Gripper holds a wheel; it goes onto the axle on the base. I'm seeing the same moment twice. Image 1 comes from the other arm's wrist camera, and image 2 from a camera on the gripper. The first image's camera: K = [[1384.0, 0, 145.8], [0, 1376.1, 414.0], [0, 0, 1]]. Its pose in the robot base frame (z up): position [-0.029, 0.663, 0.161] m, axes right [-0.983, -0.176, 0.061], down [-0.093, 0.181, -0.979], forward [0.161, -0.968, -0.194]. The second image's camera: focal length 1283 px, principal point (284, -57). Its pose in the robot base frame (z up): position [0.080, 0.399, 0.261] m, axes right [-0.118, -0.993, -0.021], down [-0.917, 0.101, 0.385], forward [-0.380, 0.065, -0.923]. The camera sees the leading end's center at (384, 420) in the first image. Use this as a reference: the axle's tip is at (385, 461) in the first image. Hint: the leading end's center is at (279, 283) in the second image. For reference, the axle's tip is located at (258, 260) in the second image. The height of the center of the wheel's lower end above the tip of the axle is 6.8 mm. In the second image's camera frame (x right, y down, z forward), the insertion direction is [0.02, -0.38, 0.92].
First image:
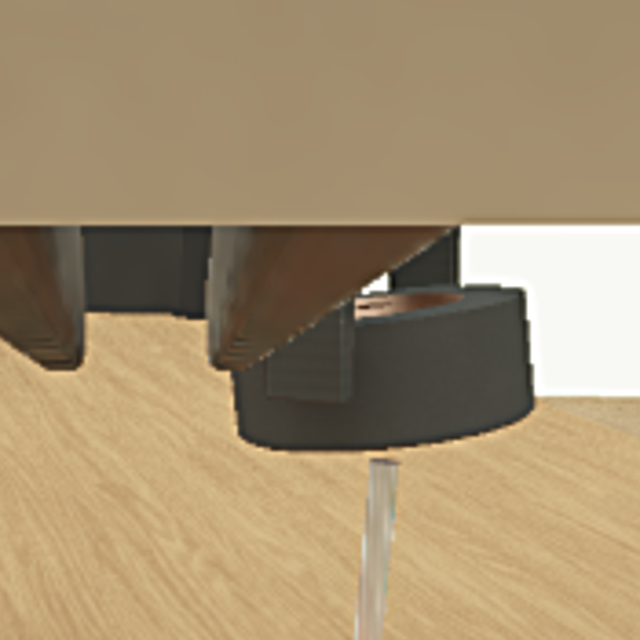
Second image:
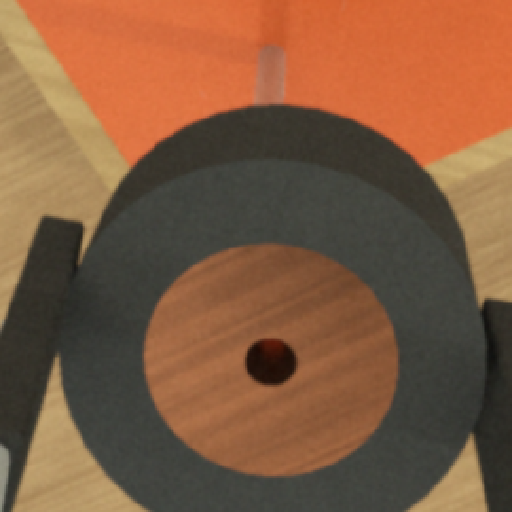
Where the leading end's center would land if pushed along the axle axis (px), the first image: (380, 457)
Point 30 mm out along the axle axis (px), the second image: (248, 410)
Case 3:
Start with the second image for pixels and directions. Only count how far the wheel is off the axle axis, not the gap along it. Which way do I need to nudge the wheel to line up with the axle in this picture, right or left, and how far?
Left, 3.1 mm
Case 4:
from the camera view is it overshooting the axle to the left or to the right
to the right
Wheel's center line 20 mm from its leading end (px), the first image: (373, 310)
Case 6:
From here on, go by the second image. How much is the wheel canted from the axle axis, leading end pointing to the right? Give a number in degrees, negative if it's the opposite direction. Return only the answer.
2
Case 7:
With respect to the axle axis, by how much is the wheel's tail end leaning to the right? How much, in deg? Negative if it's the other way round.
-2
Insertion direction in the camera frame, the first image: [-0.06, 0.98, 0.19]
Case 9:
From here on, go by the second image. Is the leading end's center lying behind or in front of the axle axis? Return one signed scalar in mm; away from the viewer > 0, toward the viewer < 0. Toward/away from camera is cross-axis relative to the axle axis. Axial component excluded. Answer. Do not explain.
-1.3
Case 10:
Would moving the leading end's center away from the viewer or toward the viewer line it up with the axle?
Away
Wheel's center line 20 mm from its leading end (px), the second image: (271, 358)
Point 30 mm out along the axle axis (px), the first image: (401, 294)
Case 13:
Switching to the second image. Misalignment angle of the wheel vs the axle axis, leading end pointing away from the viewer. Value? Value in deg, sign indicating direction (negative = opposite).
11
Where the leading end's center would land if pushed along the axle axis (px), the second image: (280, 253)
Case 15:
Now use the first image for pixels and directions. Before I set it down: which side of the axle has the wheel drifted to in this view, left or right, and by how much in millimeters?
Left, 0.8 millimeters
